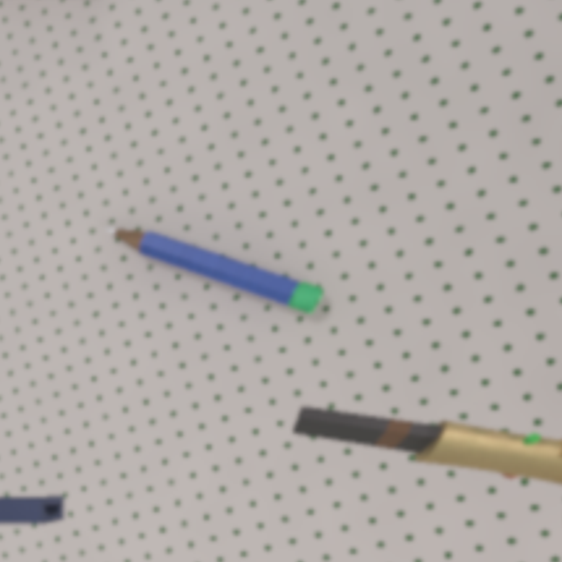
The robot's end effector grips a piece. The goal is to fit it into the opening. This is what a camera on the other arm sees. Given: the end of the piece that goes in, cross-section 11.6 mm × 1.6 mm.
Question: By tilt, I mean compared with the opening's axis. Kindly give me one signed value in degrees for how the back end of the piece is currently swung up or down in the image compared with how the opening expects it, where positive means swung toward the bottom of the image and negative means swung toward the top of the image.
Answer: +14.0°
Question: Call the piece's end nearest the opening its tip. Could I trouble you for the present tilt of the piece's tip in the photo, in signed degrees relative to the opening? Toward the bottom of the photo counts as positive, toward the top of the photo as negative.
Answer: -14.0°
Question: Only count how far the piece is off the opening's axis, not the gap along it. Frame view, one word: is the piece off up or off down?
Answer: up
